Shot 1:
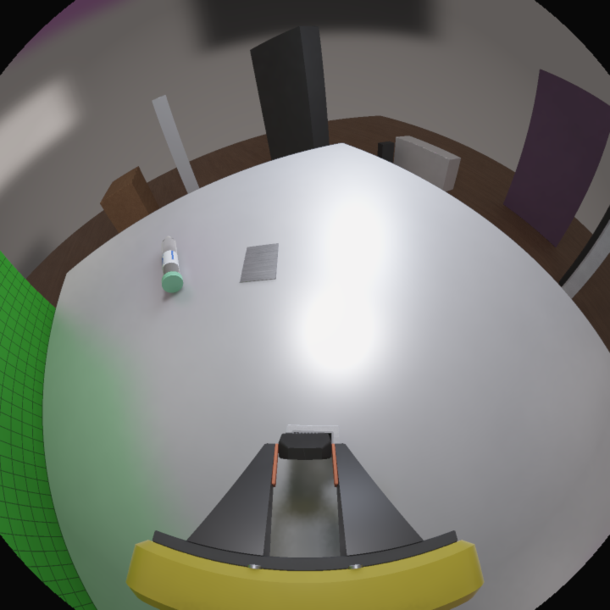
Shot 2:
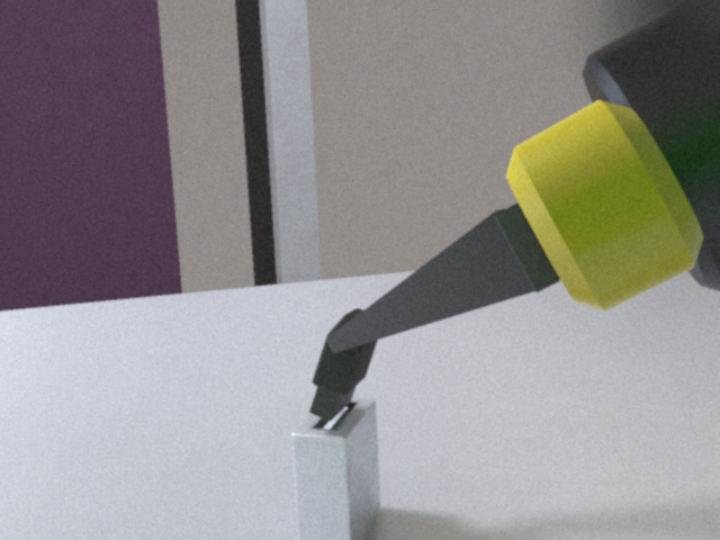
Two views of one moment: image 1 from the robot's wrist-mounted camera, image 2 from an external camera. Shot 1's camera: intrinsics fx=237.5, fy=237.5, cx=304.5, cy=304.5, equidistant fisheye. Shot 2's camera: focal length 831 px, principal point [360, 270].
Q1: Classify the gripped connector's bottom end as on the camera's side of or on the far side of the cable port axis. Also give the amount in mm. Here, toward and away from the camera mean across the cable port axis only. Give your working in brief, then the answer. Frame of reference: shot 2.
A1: Leading end at [330, 407], cable port at [335, 415]
Gap along the axis ≈ 4.0 mm
Pushed straight in, it lands at [331, 419]
Its miss has a component of 4.6 px towards the camera
Scale that way ≈ 1.18 px/mm
Offset = 4.6 / 1.18 = 3.9 mm
Answer: camera's side, 3.9 mm
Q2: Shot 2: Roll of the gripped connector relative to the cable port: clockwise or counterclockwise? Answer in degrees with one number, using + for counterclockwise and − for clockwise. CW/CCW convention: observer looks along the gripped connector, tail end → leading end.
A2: 2
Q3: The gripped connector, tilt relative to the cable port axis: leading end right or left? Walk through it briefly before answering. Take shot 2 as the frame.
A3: Leading end at [330, 407]
10 mm back along its center line: [340, 376]
If it were straight, that would be at [329, 375]
The difference has a component of 11.7 px right
At about 3.35 px/mm, that's 11.7 / 3.35 = 3.5 mm
Its tail end leans asin(3.5 / 10) = 20° that way, so its leading end points left
Answer: left
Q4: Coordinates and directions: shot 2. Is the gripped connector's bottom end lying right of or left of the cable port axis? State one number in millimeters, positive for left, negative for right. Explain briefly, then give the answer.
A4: Leading end at [330, 407], cable port at [335, 415]
Gap along the axis ≈ 4.0 mm
Pushed straight in, it lands at [331, 419]
Its miss has a component of 4.8 px left
Scale that way ≈ 3.3 px/mm
Offset = 4.8 / 3.3 = 1.5 mm
Answer: 1.5
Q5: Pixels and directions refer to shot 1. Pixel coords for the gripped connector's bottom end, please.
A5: [304, 437]
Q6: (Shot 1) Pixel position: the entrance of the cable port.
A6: [312, 438]
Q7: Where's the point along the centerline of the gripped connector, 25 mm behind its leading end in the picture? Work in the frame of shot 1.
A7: [304, 450]
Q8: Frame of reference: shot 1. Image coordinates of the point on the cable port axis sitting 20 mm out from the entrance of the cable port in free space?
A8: [309, 436]
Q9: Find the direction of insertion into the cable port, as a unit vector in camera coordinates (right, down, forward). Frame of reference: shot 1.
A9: [0.10, 0.57, 0.82]
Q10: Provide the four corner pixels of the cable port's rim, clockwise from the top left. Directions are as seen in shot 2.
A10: [336, 401], [358, 402], [335, 430], [311, 428]
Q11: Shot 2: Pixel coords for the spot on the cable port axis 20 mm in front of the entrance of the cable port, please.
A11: [332, 352]
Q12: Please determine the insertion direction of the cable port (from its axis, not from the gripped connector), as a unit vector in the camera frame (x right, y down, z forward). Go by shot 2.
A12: [0.04, 0.98, 0.18]
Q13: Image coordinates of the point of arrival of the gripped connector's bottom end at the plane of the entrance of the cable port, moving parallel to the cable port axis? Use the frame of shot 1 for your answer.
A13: [305, 437]
